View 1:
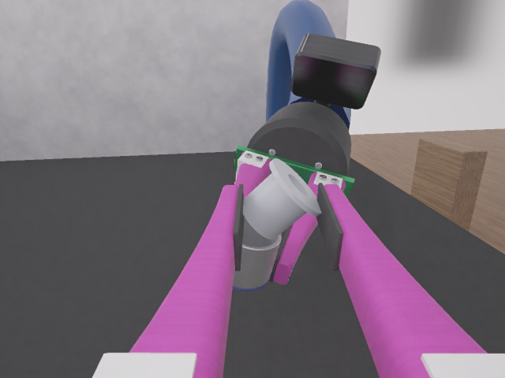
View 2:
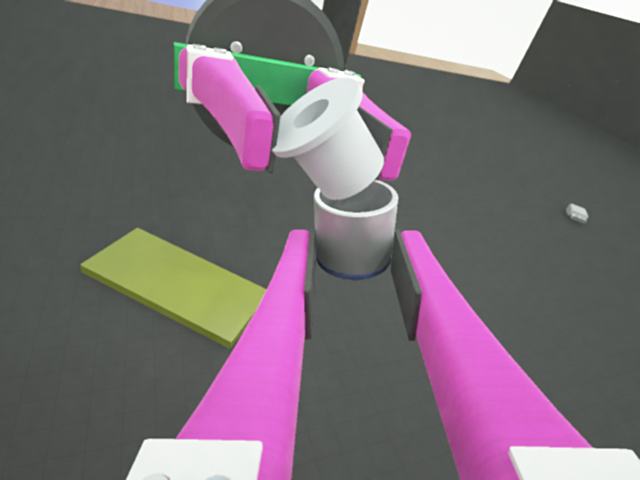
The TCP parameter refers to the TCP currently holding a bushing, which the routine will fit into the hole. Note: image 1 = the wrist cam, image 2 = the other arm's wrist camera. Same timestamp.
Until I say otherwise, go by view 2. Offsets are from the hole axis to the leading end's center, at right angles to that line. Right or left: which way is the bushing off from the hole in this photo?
It's off to the left.
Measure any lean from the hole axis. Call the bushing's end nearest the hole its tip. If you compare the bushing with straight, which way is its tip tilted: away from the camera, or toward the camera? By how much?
Away from the camera, 13.2 degrees
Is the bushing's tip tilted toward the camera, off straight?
No.
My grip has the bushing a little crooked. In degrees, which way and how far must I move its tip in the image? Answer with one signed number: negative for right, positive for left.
29.9°
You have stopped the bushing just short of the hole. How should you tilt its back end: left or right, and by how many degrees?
Right, 29.9°
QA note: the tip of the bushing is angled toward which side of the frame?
Right
